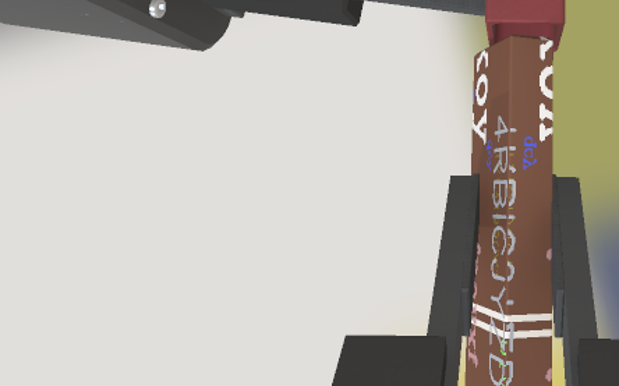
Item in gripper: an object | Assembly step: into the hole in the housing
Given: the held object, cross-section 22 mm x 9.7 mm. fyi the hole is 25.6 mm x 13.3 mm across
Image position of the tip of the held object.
[511, 45]

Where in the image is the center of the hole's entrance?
[524, 38]

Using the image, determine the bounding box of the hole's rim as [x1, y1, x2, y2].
[491, 22, 558, 51]

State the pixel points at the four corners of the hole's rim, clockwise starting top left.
[491, 22], [558, 23], [552, 51], [495, 50]

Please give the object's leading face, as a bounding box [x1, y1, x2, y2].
[477, 33, 549, 56]

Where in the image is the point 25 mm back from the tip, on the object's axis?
[509, 163]

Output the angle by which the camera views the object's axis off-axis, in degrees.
77°

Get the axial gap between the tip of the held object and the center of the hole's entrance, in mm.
1.9 mm

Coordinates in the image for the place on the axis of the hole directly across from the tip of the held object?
[524, 46]

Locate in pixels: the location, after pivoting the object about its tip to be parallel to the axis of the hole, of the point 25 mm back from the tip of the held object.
[509, 163]

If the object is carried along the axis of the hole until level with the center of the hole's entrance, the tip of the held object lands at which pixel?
[511, 37]

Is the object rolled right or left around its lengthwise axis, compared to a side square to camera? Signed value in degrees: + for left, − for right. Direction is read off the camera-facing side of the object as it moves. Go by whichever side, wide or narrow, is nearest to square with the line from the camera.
-22

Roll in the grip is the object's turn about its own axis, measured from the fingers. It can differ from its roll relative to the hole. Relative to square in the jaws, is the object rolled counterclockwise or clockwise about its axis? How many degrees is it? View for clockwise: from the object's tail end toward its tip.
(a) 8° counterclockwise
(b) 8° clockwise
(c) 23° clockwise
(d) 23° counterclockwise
c

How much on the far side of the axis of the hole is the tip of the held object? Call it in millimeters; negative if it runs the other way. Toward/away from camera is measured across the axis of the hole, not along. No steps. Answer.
-0.7

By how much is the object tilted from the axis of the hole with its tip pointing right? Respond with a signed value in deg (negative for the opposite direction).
0

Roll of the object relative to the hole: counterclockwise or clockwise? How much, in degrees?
clockwise, 23°
